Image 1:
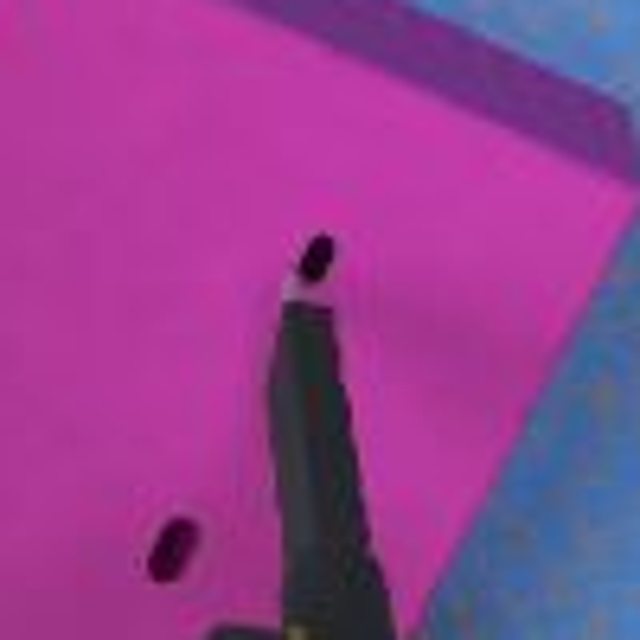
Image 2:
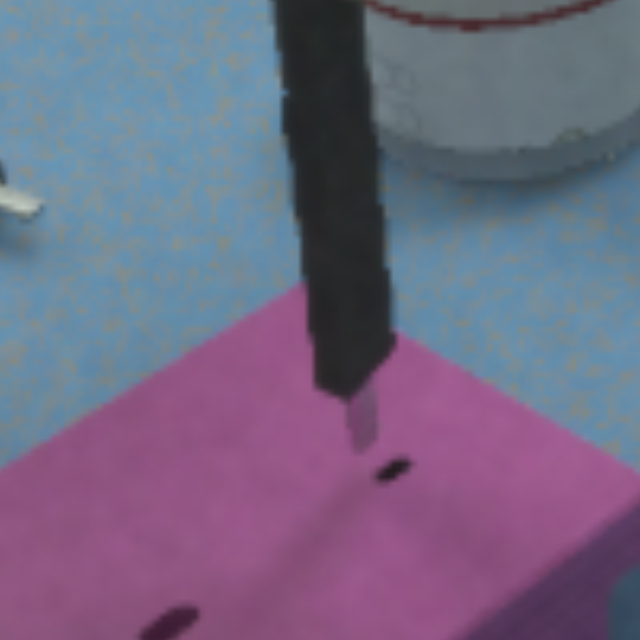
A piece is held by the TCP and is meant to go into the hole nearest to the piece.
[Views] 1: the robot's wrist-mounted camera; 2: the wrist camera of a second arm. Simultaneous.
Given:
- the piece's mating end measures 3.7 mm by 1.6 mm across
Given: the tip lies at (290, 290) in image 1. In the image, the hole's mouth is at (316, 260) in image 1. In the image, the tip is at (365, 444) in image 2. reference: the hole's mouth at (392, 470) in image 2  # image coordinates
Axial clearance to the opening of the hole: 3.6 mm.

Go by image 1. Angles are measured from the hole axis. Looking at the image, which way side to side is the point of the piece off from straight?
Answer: Left

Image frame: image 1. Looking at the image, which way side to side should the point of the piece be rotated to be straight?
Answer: Right

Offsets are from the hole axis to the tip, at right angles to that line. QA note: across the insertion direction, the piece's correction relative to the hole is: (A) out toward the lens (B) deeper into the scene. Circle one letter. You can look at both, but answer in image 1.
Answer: A

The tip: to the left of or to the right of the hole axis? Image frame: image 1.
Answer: Left

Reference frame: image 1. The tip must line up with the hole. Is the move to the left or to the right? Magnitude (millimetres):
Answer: 2 mm right

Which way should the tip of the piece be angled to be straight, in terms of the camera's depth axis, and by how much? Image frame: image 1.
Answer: Away from the camera, 5°

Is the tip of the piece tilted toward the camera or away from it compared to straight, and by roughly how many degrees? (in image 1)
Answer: Toward the camera, 5°

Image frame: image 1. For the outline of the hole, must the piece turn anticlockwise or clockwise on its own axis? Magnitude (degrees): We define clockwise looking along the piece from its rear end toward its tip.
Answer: Hard to tell from this view: probably between 25° clockwise and 7° anticlockwise. A closer look or another angle would help.
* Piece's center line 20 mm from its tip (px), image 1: (308, 420)
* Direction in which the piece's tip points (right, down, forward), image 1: [-0.09, -0.51, 0.86]
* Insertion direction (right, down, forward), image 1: [0.00, -0.43, 0.90]
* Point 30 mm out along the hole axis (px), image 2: (353, 202)
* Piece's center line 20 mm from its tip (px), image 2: (347, 284)
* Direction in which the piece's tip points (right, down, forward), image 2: [0.05, 0.75, 0.66]
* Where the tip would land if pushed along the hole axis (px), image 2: (369, 474)
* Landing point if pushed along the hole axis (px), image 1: (291, 273)
